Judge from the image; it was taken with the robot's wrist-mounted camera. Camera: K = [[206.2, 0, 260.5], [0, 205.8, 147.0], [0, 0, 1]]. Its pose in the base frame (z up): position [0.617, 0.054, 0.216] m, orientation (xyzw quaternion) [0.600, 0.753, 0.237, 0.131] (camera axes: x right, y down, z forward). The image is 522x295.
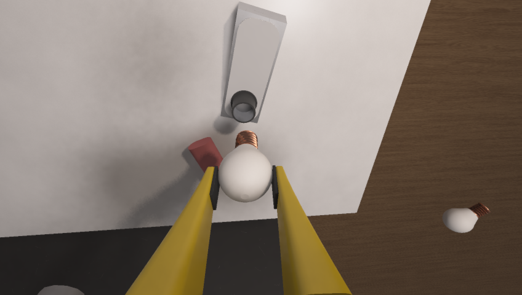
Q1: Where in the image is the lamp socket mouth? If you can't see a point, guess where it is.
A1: (243, 112)
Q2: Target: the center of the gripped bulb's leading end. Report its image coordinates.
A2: (246, 138)
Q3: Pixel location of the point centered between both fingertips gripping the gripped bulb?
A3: (245, 173)
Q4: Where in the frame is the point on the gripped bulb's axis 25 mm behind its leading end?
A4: (246, 160)
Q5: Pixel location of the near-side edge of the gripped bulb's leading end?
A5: (247, 130)
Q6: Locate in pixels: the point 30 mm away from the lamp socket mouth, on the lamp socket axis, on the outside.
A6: (243, 132)
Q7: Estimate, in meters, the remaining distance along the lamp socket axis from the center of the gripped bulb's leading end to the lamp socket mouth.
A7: 0.0325 m
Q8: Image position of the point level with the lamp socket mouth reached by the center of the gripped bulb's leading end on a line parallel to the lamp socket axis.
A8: (246, 116)
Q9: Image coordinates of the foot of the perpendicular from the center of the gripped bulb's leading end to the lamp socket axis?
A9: (242, 134)
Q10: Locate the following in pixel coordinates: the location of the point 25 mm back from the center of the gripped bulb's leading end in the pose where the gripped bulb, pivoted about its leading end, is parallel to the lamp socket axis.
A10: (246, 160)
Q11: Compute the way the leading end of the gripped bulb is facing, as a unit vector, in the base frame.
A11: [-0.17, 0.01, -0.98]
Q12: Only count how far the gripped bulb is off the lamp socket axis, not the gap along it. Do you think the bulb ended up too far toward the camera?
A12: No
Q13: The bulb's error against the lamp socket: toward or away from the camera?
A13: Away
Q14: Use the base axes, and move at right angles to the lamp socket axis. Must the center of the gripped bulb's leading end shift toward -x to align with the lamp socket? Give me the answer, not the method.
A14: Yes
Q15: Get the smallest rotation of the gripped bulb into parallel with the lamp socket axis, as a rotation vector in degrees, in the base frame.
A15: [-1, -1, 0]
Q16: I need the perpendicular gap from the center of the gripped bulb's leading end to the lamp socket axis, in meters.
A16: 0.0047
